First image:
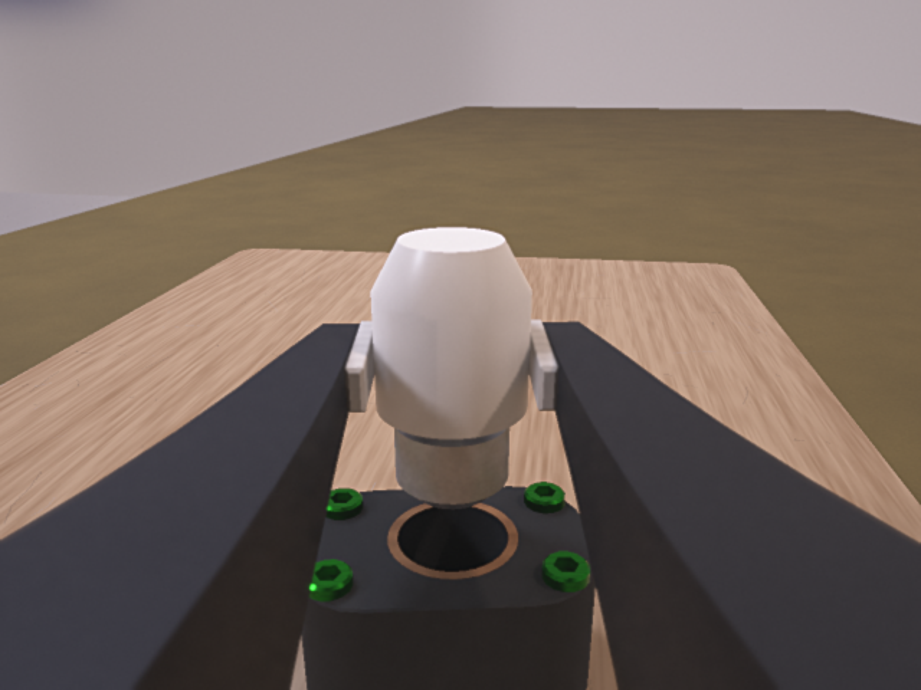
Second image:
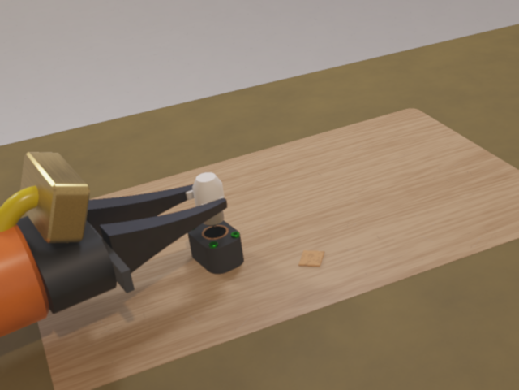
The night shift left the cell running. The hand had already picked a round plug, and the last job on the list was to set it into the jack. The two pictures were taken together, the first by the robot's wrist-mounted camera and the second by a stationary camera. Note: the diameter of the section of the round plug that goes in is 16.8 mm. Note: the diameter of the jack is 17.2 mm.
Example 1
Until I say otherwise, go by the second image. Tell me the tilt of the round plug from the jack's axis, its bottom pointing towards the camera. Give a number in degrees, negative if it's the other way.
0
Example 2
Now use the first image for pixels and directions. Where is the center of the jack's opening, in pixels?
(452, 536)
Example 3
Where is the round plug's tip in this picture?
(452, 486)
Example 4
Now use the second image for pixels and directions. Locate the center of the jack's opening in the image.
(215, 232)
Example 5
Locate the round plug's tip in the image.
(213, 222)
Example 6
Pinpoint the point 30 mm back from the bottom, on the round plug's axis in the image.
(207, 186)
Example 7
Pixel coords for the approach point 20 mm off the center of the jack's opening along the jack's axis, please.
(211, 209)
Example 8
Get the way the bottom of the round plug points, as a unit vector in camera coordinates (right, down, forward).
[0.11, 0.87, 0.49]
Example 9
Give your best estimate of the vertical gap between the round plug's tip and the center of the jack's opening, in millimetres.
9 mm
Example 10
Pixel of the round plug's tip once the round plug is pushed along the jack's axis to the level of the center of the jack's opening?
(215, 232)
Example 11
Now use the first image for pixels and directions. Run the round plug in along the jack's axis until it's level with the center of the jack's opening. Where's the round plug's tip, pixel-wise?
(452, 535)
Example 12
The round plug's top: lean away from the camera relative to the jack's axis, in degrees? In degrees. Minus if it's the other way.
0
